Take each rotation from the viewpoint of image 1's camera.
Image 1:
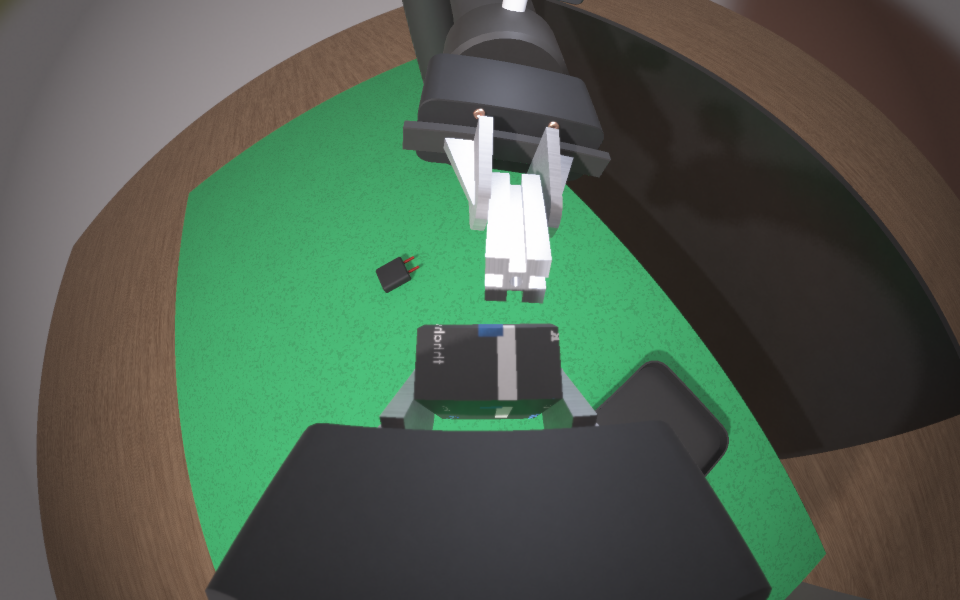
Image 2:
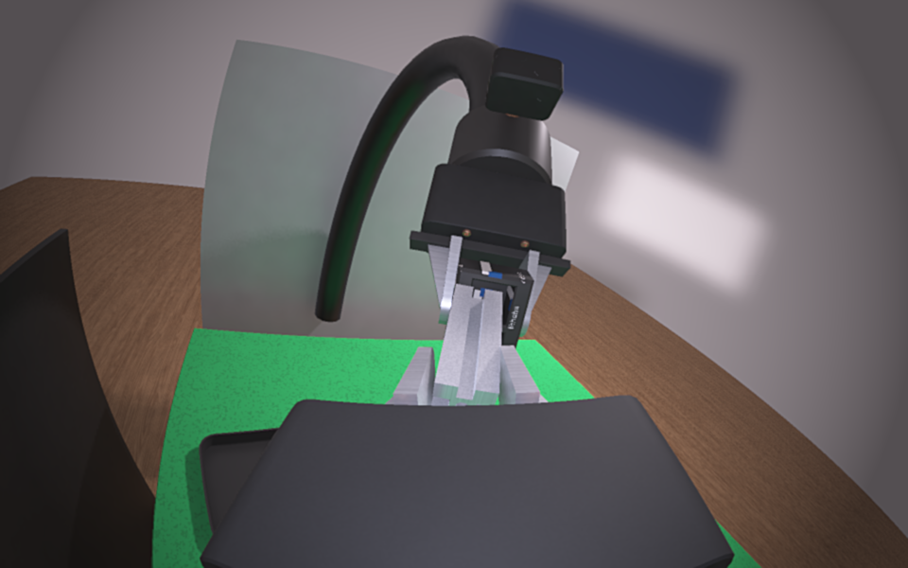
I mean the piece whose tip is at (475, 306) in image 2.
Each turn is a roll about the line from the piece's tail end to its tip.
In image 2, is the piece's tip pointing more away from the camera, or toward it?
away

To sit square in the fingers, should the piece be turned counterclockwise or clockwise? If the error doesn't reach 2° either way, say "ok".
clockwise
